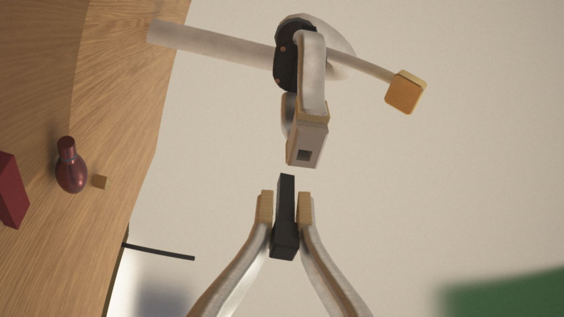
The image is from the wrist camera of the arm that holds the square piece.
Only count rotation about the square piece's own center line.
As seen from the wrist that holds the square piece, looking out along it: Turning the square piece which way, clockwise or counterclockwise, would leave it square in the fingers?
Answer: Counterclockwise
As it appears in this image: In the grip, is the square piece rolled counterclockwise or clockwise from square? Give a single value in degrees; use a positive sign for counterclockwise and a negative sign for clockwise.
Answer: -12
